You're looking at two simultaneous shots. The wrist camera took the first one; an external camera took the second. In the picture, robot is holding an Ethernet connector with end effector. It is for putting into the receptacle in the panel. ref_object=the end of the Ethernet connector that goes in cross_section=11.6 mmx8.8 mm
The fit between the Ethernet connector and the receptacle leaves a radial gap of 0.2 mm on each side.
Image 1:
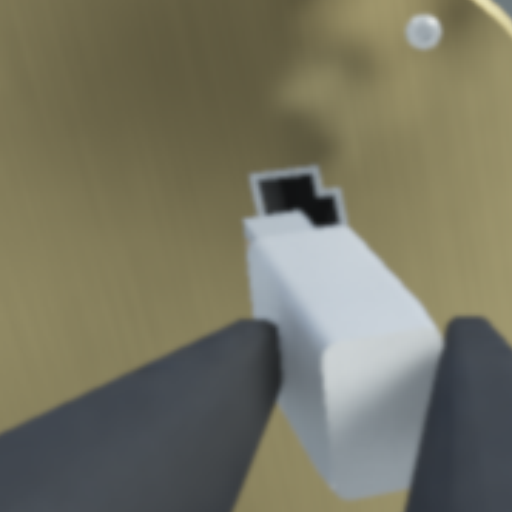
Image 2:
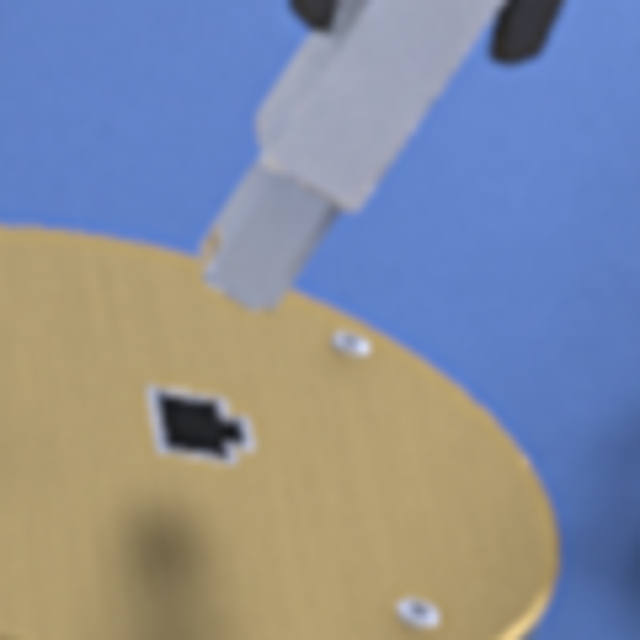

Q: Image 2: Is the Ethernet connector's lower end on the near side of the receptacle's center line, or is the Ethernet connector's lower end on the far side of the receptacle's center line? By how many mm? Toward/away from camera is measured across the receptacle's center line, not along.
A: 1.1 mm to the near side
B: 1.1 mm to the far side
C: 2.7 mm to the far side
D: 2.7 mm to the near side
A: C
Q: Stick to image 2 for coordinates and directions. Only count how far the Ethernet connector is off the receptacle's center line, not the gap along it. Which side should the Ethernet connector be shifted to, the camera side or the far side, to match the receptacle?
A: The camera side, 2.7 mm.
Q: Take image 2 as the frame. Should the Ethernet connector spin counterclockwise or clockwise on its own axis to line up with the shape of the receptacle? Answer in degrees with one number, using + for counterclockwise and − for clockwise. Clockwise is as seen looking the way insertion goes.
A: 6
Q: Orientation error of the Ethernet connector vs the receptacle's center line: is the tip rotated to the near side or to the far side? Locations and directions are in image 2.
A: near side
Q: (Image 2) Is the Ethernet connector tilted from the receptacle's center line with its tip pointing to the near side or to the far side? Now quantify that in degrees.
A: 12° to the near side
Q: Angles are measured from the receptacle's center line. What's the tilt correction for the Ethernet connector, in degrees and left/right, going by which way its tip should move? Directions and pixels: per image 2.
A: 18° right
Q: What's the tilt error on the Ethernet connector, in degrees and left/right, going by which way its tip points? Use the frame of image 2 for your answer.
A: 18° left
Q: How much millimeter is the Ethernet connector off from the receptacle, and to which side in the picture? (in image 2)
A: 0.6 mm to the left
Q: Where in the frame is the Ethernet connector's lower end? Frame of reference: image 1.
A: [276, 262]
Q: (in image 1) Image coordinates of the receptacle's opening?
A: [294, 218]
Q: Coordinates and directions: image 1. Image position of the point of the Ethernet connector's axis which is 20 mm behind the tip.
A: [316, 317]
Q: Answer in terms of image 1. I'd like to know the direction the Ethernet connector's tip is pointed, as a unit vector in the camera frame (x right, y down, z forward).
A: [-0.36, -0.32, 0.87]
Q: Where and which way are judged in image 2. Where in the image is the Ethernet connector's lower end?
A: [226, 280]
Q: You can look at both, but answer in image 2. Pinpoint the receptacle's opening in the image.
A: [191, 425]
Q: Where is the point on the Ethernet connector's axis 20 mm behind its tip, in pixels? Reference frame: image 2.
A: [330, 127]
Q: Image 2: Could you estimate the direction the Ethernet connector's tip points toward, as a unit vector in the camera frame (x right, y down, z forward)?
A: [-0.47, 0.81, 0.36]
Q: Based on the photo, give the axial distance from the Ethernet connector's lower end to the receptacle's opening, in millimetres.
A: 16.9
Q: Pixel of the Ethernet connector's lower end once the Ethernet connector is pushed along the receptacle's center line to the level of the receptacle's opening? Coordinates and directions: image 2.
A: [189, 412]
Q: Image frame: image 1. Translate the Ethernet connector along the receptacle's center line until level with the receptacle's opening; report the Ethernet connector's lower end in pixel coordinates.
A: [289, 199]
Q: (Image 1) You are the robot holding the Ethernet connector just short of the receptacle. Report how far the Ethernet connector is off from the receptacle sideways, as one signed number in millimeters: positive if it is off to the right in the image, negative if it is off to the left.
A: -1.0 mm
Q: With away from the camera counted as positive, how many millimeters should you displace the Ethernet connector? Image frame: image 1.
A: 2.6 mm
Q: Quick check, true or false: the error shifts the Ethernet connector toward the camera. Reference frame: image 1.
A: True
